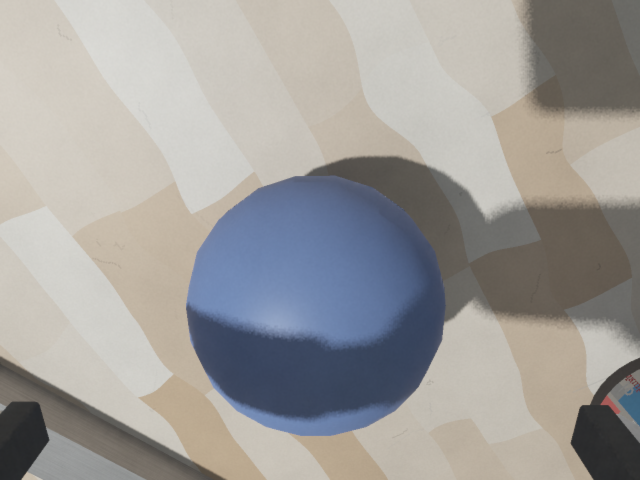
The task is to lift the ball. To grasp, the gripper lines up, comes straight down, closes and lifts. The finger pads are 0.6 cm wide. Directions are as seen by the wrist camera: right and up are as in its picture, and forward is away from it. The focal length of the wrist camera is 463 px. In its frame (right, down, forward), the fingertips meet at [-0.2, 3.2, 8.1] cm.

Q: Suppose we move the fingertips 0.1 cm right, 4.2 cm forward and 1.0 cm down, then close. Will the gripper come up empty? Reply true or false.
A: true

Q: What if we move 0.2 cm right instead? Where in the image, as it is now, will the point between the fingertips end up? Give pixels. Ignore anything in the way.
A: [318, 421]
